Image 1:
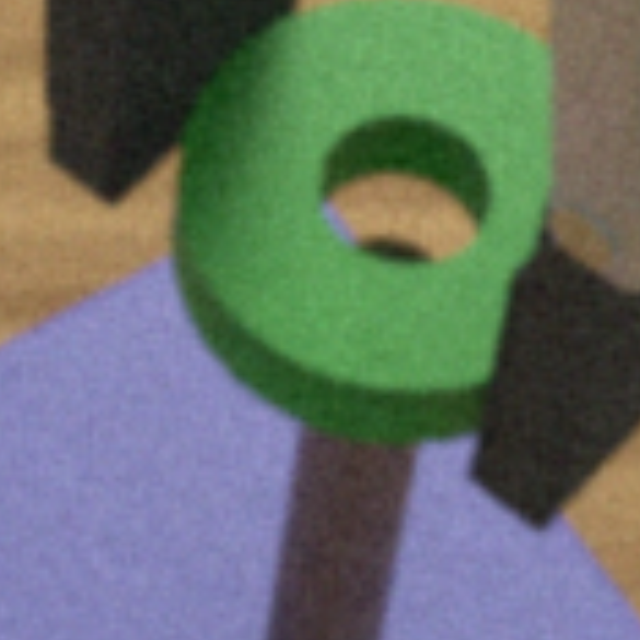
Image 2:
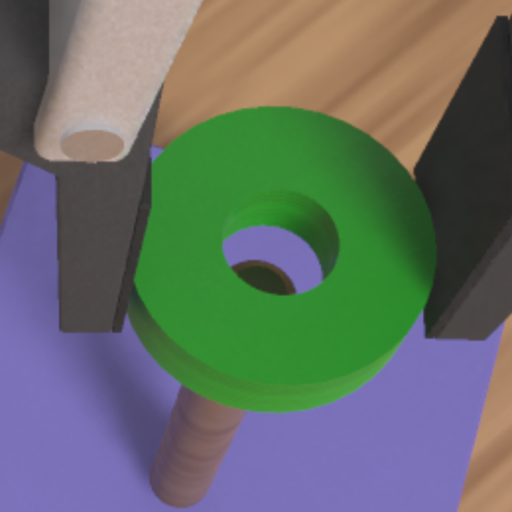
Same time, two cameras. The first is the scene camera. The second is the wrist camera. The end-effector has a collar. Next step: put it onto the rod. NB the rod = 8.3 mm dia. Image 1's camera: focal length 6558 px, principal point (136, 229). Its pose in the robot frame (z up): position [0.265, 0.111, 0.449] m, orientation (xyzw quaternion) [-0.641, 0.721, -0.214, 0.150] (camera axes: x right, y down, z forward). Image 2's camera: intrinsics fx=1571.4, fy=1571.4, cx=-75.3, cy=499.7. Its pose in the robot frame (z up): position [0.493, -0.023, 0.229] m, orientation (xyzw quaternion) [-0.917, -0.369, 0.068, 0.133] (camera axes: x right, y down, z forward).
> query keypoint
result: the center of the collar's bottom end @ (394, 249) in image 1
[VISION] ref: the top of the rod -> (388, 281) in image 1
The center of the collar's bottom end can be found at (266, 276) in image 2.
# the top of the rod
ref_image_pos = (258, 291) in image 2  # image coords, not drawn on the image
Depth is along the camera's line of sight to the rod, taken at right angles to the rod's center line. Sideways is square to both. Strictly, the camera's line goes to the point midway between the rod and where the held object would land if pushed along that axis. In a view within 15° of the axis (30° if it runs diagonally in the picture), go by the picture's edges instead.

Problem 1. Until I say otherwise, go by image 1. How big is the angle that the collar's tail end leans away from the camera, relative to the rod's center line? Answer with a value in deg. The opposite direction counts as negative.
0.1
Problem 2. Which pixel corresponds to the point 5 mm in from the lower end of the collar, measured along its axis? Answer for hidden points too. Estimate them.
(401, 209)
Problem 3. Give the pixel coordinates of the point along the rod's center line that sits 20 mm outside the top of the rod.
(417, 121)
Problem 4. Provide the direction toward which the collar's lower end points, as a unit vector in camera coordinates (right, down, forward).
[-0.06, 0.50, 0.86]
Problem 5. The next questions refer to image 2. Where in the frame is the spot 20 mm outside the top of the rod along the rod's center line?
(297, 196)
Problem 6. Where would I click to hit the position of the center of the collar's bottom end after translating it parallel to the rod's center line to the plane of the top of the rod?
(259, 293)
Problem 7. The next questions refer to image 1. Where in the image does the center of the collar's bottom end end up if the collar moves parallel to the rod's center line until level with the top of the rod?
(388, 279)
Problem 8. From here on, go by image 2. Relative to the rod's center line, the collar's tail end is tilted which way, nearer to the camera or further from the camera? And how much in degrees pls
0.0°
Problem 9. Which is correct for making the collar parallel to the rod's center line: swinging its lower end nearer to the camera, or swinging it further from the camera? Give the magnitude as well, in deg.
0.0°
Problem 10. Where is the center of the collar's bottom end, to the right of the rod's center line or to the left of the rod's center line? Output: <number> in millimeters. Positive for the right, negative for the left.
0.1
